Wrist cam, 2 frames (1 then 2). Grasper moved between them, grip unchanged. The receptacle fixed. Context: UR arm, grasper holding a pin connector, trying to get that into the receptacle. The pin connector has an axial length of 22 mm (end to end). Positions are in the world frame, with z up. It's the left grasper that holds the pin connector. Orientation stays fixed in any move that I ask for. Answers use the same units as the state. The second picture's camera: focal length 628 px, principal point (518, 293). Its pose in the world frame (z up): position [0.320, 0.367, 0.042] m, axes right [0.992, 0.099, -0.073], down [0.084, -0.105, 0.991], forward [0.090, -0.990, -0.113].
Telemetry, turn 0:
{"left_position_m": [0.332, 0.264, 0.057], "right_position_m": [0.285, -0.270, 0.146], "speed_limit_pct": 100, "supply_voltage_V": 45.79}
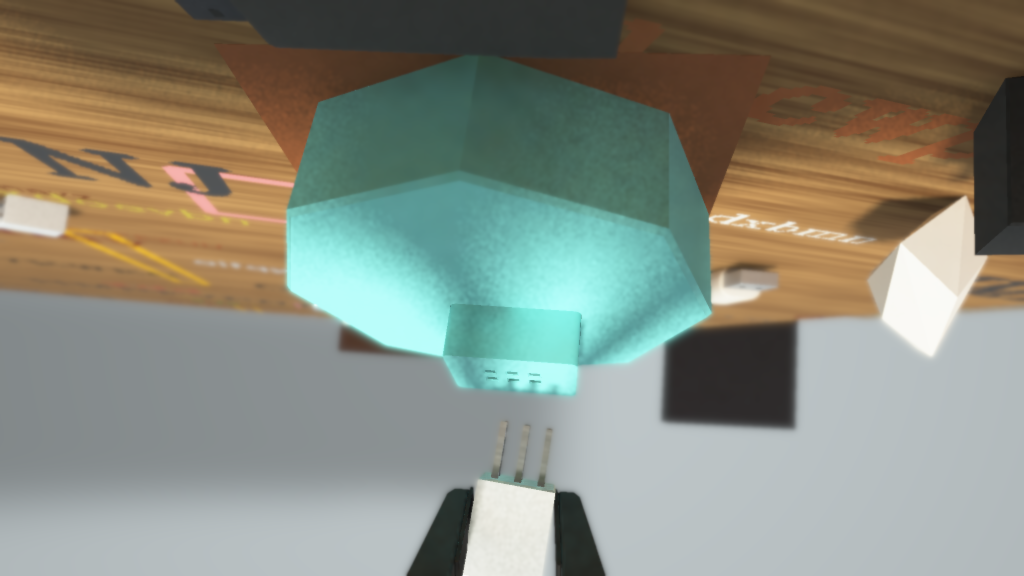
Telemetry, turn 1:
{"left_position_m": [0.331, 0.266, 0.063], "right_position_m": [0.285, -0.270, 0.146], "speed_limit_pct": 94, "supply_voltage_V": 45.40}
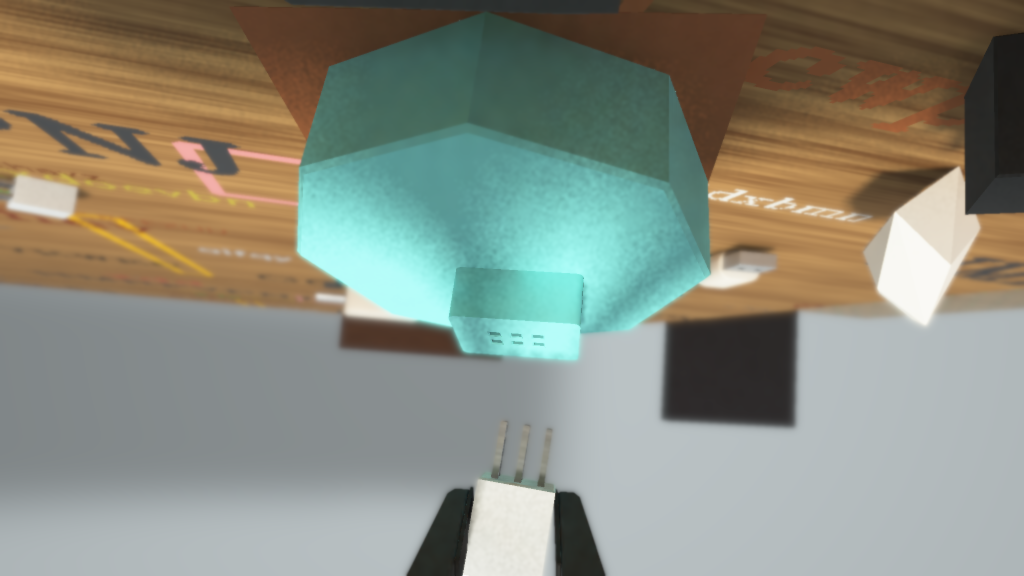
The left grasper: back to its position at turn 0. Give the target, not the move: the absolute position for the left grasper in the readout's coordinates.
[0.332, 0.264, 0.057]

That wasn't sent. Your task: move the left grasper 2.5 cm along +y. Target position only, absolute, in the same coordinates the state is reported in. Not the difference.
[0.331, 0.291, 0.063]

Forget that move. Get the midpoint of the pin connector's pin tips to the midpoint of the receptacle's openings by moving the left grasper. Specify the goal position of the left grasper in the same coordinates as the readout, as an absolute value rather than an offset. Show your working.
Now at [0.331, 0.266, 0.063]
Move by [-0.002, -0.004, -0.013]
x: 0.331 - 0.002 = 0.329
y: 0.266 - 0.004 = 0.262
z: 0.063 - 0.013 = 0.050
Answer: [0.329, 0.262, 0.050]
